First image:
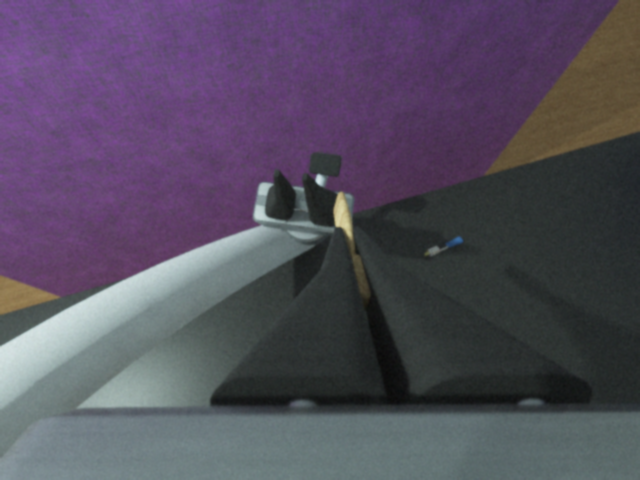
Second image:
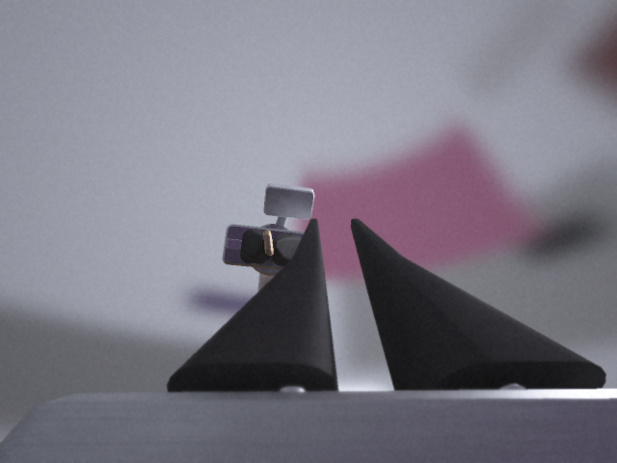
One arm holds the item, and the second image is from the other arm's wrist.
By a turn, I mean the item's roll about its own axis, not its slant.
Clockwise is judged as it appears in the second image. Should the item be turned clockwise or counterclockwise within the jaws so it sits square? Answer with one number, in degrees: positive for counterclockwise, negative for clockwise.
-13
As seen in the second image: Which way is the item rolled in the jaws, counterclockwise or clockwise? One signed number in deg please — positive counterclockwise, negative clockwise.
13
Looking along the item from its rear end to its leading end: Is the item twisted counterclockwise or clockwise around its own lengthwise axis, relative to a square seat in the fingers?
clockwise
